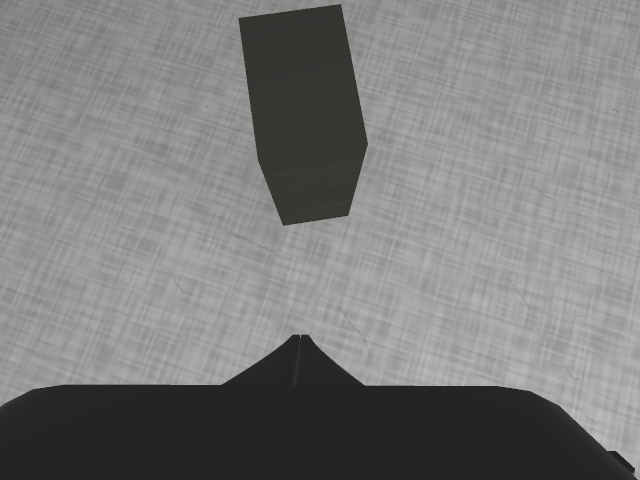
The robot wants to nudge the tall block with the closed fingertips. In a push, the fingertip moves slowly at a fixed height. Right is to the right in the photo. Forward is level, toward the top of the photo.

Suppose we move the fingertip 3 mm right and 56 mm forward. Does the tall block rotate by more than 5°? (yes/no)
no
